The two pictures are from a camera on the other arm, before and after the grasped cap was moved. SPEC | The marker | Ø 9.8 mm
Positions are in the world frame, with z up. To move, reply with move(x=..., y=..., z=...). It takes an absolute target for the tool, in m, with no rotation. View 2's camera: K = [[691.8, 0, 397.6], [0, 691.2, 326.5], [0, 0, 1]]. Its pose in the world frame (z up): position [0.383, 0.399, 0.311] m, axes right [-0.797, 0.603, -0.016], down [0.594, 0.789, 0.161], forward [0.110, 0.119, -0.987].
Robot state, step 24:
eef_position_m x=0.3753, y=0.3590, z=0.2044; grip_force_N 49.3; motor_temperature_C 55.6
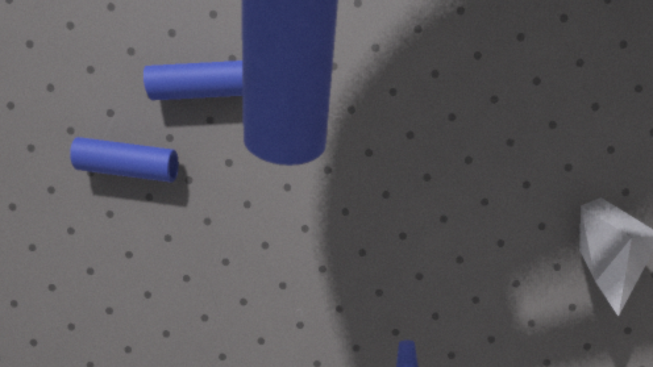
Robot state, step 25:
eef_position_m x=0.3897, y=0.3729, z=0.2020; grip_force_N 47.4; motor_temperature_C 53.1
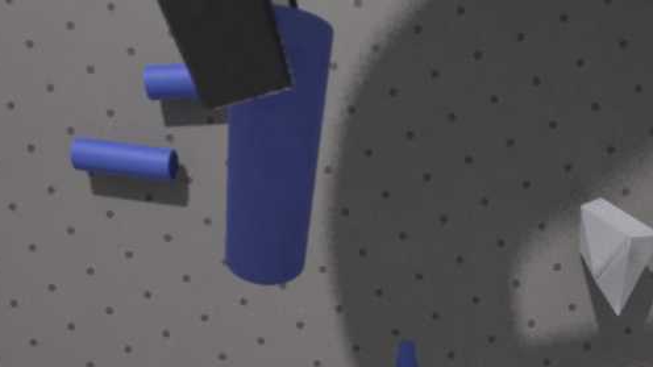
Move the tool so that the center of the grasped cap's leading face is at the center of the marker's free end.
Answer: move(x=0.3784, y=0.4010, z=0.1998)

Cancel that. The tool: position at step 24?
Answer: x=0.3753, y=0.3590, z=0.2044

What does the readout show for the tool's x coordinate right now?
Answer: 0.3897
